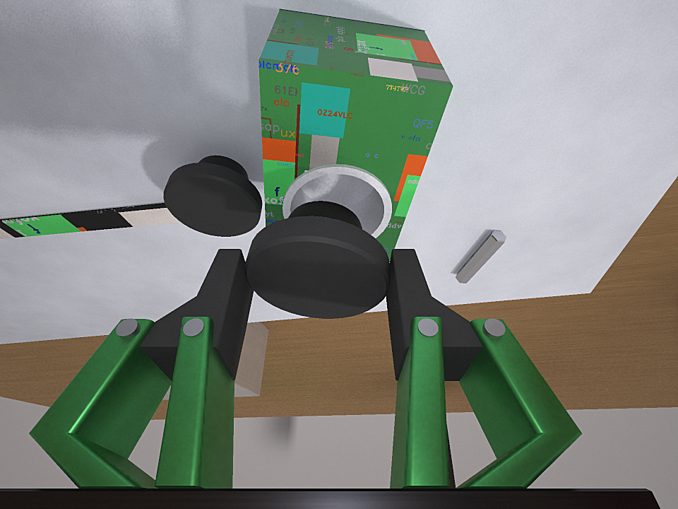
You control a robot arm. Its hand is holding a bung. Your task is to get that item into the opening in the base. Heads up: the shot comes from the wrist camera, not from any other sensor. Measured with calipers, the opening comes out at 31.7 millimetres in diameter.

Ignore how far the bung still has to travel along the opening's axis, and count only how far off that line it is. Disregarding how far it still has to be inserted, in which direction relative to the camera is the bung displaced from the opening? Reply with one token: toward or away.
away

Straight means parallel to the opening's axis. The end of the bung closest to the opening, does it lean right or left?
It leans right.

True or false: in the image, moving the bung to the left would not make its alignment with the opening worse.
False

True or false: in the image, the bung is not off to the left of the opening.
False

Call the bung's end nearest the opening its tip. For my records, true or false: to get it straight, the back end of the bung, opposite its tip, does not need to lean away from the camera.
True

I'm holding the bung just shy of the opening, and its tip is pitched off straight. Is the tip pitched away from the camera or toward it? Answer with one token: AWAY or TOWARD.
TOWARD

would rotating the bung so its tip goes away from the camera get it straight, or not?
yes
